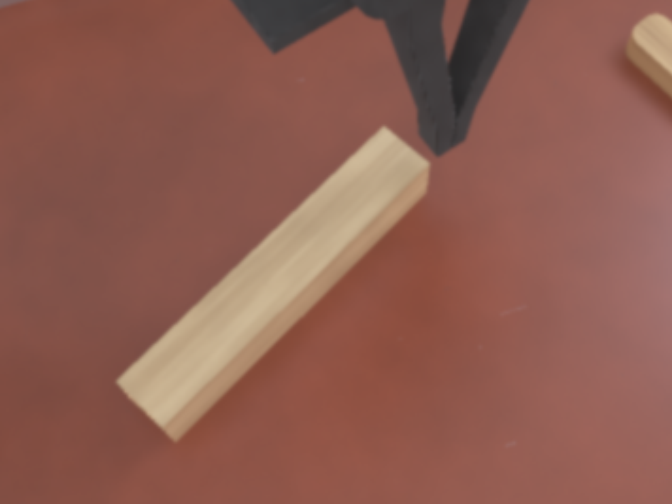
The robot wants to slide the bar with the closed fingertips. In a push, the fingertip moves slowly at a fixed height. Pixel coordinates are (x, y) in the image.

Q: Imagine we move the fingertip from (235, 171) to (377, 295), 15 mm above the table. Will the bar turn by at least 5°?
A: Yes
